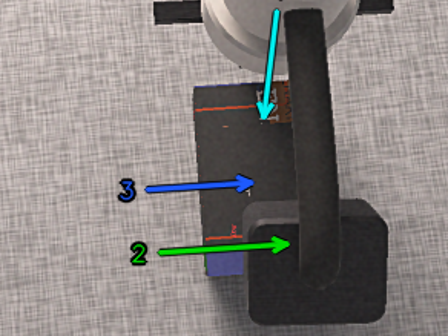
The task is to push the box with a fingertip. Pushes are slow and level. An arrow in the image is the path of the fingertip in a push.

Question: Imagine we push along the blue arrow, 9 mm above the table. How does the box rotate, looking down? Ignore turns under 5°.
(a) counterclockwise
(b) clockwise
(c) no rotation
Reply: c
